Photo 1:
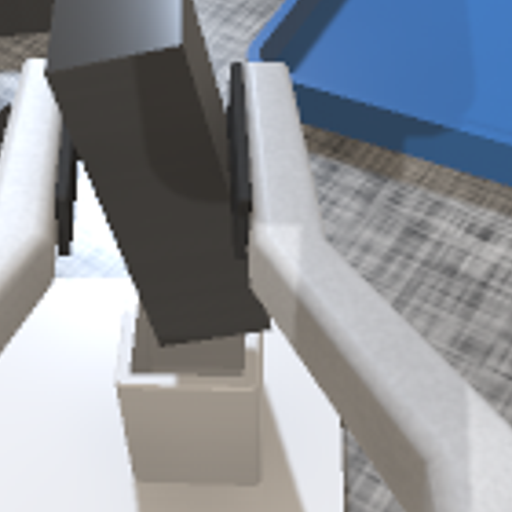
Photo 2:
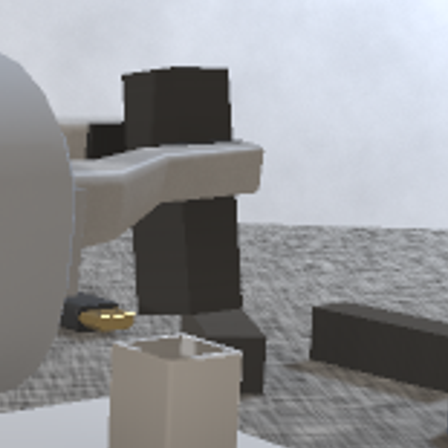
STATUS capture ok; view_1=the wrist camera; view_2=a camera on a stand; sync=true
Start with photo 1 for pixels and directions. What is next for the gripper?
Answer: Tilt the gripped workpiece's top 10 degrees to the right, pivoting on its tip. Twist it 4 degrees clockwise, as seen from its top. Shift the gripped workpiece 3.9 mm to the left and 0.8 mm further from the camera. Then push it straight in.
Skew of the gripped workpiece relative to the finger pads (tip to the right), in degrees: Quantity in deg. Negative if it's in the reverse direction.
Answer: 16
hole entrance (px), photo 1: (189, 329)
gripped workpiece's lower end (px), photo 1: (214, 295)
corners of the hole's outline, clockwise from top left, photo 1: (140, 285), (246, 286), (243, 376), (129, 374)
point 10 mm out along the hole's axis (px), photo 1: (185, 285)
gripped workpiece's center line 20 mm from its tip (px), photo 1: (179, 197)
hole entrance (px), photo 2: (177, 346)
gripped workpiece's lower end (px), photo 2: (190, 311)
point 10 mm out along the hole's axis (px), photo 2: (179, 300)
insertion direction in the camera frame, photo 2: [-0.06, 0.97, 0.22]
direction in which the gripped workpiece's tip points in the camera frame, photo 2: [0.06, 0.99, 0.10]
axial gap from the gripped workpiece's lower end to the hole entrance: 8.3 mm
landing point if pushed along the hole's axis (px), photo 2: (188, 350)
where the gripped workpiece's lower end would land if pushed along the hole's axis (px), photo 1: (216, 331)
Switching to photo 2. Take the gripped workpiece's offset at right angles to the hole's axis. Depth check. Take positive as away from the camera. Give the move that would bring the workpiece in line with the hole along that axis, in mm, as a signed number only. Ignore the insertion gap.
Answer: +3.2
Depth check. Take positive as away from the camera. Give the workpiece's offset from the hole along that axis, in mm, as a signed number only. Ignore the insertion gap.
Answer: -3.2
